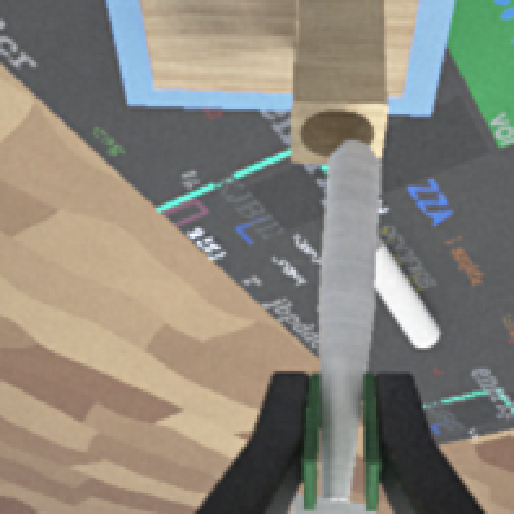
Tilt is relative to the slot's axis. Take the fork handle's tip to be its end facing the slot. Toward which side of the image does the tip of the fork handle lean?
Right
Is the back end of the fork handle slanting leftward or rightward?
It slants leftward.
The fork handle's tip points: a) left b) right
b
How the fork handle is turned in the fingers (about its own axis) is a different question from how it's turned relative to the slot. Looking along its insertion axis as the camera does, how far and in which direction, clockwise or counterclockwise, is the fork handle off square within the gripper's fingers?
It's 26.6° clockwise off square in the fingers.
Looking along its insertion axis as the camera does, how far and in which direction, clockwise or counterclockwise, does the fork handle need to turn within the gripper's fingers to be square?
It needs to turn 26.6° counterclockwise in the fingers.
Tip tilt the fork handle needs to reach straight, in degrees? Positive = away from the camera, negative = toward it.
+11.8°
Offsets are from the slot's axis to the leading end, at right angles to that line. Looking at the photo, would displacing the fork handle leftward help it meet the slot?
Yes
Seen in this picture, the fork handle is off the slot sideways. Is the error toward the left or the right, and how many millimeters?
Toward the right, 4.6 mm
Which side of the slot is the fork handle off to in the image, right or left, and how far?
Right, 4.6 mm
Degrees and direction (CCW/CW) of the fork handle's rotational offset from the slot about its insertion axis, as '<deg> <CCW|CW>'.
23.2 CW
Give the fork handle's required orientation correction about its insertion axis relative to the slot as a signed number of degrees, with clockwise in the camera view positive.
-23.2°
